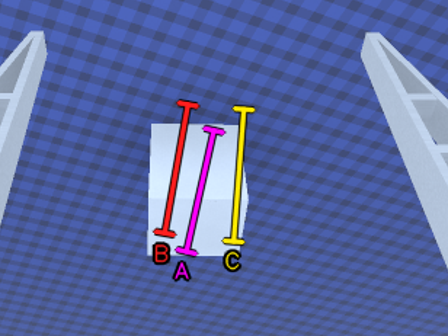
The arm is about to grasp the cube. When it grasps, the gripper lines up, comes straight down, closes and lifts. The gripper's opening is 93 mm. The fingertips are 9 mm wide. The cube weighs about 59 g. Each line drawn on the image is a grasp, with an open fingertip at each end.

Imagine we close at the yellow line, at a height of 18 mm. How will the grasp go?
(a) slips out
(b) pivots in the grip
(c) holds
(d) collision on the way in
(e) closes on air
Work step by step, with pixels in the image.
Open fingertips: (243, 109) and (233, 241)
Way in: clear.
The fingers overlap it by 22 mm from their tips.
Width at the pads: 39 mm
Once gripped, the pads press on it head-on.
Weight: about 59 g
Center of mass: (194, 188), 20 mm horizontally from the middle of where it's gripped
The pads can hold that.
Answer: c
